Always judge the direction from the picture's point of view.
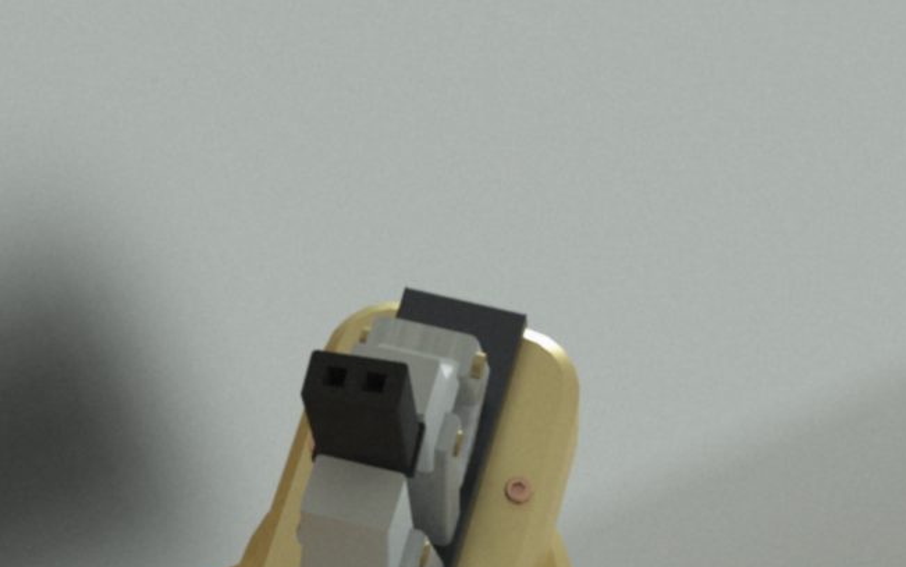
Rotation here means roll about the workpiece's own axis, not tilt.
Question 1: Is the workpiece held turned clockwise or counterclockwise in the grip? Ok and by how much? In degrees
4 deg counterclockwise
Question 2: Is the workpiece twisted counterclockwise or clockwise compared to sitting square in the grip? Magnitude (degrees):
4 deg counterclockwise
